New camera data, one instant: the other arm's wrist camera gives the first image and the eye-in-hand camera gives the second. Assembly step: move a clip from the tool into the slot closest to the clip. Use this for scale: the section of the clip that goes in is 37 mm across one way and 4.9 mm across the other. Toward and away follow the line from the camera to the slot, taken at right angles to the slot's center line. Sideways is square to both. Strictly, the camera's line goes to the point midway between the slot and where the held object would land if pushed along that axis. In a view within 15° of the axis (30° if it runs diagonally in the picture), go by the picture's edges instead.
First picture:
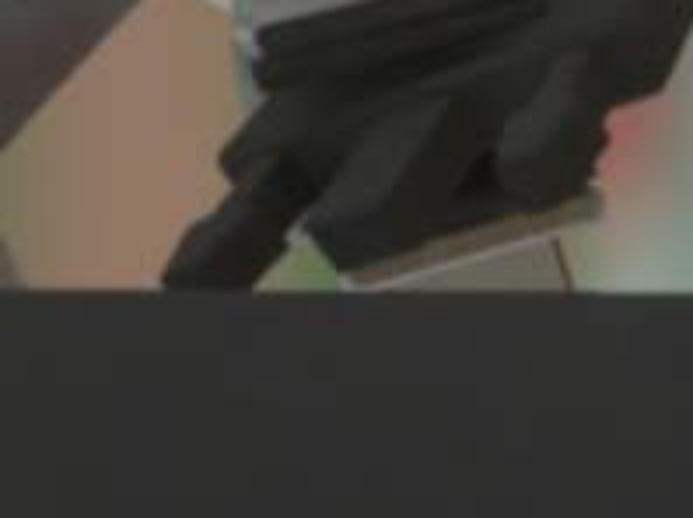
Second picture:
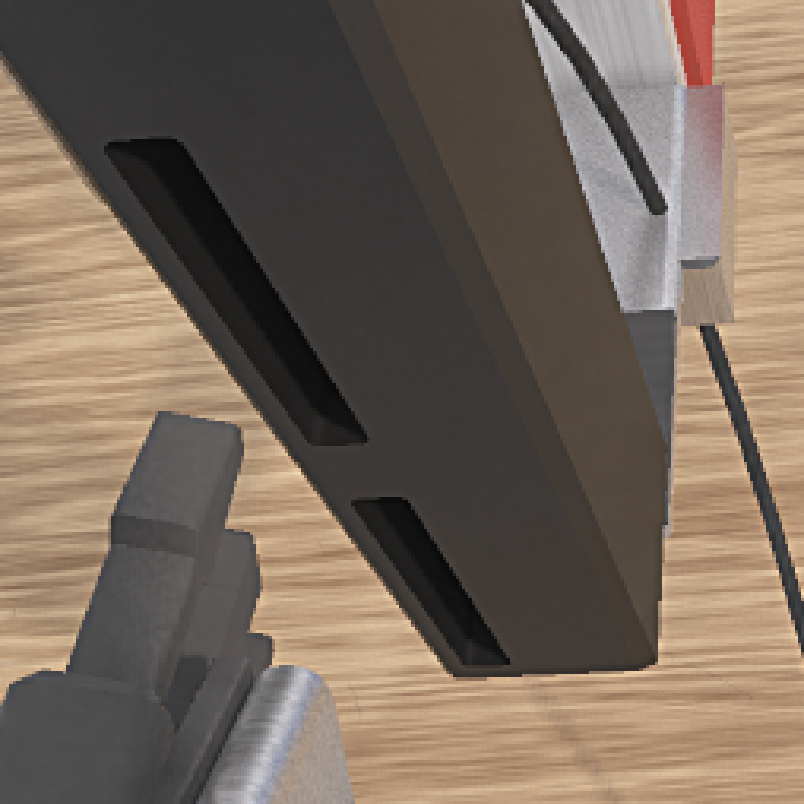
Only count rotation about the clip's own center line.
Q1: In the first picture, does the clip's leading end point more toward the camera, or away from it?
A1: Toward
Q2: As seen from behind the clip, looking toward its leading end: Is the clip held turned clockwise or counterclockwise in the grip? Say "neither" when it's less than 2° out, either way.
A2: Clockwise
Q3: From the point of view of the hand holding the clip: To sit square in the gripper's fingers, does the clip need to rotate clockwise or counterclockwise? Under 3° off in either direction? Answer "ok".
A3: Counterclockwise
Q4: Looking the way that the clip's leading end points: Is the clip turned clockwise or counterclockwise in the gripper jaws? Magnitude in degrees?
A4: 13° clockwise
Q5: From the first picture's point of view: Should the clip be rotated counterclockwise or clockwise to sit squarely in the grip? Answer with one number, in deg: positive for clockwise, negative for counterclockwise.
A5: +13
